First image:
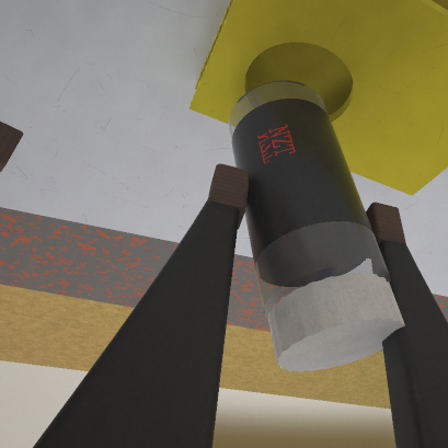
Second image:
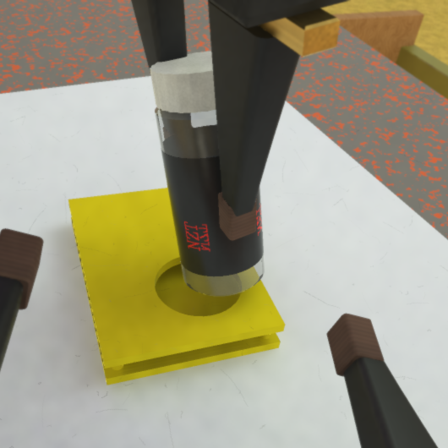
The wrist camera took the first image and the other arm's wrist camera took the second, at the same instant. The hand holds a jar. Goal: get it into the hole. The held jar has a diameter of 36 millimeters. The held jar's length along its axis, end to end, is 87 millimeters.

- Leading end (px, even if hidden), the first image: [277, 117]
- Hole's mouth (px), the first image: [299, 90]
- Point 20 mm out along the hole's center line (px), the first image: [296, 129]
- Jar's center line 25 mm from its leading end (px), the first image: [291, 167]
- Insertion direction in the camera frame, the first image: [0.02, -0.81, 0.58]
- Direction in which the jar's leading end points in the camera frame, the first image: [-0.24, -0.79, 0.56]
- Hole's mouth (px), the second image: [198, 283]
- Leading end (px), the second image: [224, 275]
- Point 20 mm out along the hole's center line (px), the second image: [201, 250]
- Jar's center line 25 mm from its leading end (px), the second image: [218, 224]
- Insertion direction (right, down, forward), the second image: [-0.08, 0.68, 0.73]
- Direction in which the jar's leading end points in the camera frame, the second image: [0.11, 0.80, 0.59]
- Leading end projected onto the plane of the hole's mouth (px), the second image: [222, 285]
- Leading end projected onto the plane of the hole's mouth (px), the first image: [278, 106]

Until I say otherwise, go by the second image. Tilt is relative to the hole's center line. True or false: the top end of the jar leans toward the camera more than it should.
False

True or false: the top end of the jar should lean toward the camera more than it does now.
True

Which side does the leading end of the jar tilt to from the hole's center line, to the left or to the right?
Right

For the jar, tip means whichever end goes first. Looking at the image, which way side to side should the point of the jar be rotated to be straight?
Left

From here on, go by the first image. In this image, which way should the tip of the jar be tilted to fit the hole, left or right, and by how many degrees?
Right, 15 degrees

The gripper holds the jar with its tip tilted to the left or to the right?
The tip is tilted to the left.

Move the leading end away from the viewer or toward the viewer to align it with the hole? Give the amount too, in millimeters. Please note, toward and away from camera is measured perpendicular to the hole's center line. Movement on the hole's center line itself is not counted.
8 mm toward
